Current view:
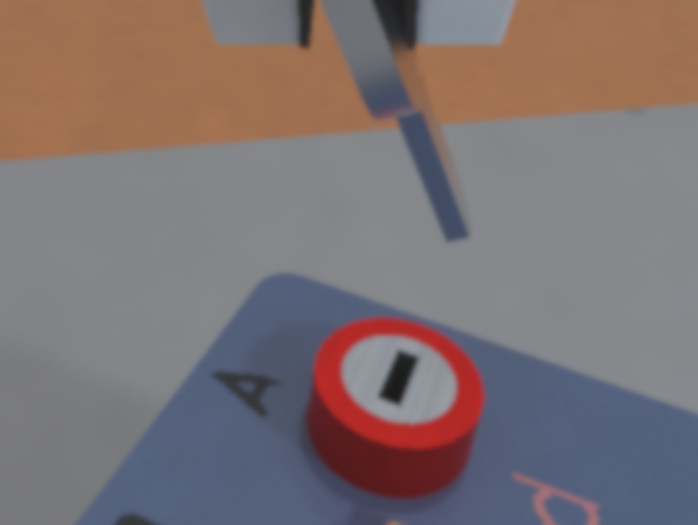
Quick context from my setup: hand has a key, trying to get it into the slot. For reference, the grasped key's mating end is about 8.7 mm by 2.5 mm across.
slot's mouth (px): (399, 376)
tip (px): (459, 224)
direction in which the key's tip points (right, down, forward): [0.31, 0.74, 0.60]
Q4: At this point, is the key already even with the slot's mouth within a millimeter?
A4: no
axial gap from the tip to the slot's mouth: 27 mm
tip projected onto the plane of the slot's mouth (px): (417, 411)
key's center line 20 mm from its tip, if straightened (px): (497, 57)
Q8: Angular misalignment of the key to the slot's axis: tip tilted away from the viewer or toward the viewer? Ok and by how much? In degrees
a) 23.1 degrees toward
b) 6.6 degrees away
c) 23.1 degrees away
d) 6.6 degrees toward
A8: c
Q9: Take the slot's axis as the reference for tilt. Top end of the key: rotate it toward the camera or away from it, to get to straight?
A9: Away
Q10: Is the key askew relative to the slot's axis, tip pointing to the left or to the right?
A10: right
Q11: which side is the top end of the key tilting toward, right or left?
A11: left
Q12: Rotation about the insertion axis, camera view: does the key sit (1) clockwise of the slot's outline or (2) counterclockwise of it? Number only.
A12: 2
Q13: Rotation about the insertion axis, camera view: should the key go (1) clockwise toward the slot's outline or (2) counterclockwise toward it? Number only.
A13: 1
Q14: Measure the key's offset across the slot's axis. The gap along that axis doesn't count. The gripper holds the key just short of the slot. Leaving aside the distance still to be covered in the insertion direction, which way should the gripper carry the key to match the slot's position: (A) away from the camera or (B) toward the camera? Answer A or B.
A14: A
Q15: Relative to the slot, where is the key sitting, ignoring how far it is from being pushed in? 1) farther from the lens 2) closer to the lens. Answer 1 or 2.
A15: 2
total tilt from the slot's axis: 31.1 degrees
